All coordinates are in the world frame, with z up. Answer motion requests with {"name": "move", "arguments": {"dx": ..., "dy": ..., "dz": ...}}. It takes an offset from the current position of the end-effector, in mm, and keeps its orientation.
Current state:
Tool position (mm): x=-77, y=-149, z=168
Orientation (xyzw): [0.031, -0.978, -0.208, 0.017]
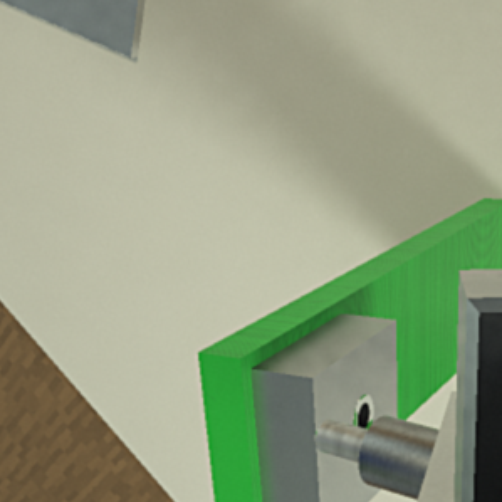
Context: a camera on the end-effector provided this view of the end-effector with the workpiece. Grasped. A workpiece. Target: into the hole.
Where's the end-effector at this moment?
x=-77, y=-149, z=168
